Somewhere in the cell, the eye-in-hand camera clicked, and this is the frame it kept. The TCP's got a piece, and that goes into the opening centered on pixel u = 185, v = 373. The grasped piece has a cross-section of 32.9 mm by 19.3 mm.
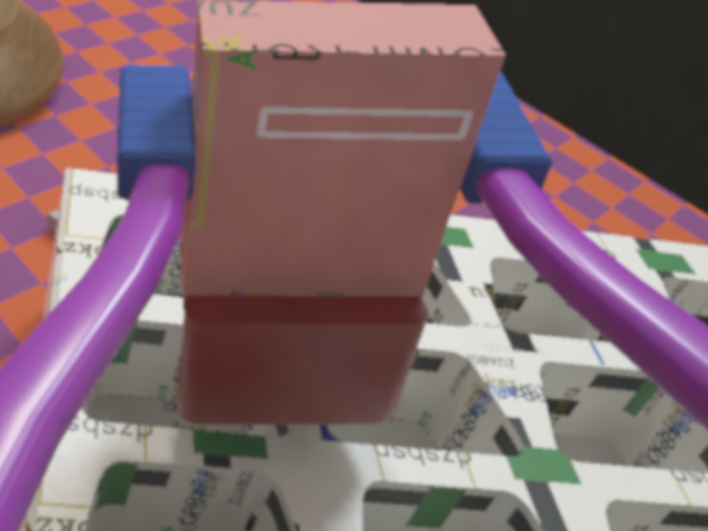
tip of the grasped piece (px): [278, 371]
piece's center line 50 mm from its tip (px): [326, 128]
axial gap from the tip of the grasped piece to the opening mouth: 8 mm
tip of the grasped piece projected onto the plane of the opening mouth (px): [265, 401]
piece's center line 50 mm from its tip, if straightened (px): [379, 121]
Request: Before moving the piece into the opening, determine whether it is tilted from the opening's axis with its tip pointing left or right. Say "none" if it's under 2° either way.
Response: right
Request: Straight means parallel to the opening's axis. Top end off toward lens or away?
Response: toward
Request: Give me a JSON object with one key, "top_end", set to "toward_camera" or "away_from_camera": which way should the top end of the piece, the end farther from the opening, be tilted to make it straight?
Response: {"top_end": "away_from_camera"}
